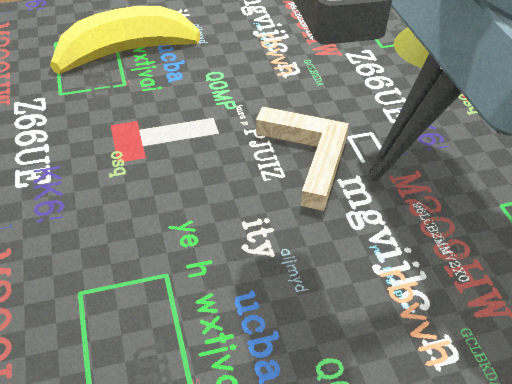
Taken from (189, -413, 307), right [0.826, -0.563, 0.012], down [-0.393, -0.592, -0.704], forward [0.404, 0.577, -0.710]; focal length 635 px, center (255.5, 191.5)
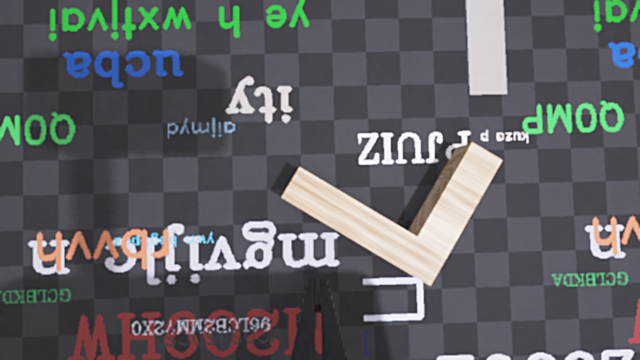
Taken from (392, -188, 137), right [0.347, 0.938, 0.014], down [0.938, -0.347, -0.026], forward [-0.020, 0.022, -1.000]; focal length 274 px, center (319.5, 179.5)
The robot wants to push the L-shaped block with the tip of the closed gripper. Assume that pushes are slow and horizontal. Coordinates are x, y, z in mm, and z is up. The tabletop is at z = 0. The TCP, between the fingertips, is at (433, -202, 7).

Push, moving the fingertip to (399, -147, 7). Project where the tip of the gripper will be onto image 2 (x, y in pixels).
(402, 171)

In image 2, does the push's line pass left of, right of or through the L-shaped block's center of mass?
Left of it

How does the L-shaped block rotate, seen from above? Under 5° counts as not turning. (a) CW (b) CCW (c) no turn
a

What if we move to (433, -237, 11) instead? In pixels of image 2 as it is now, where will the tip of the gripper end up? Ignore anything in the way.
(245, 310)

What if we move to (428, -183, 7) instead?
(350, 254)

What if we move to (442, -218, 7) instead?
(291, 311)
